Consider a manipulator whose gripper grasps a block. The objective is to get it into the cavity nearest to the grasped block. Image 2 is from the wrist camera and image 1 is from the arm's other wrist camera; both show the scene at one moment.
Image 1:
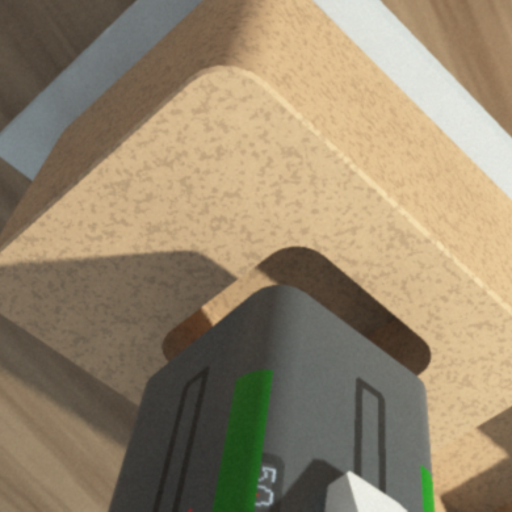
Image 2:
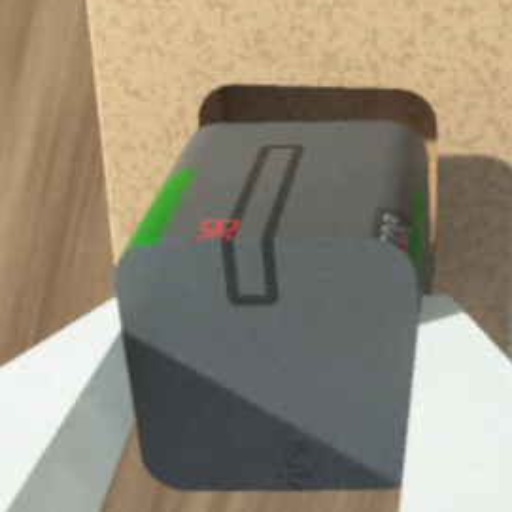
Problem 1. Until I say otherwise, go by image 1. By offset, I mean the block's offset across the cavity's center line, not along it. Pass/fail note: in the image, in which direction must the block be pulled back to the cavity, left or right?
Right
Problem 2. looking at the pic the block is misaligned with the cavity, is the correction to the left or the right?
to the right
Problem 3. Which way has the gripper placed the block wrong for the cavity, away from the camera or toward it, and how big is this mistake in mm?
Toward the camera, 1 mm.
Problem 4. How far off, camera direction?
1 mm too close to the camera.
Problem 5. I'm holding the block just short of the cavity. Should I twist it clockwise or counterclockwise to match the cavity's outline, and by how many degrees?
Clockwise, 3 degrees.
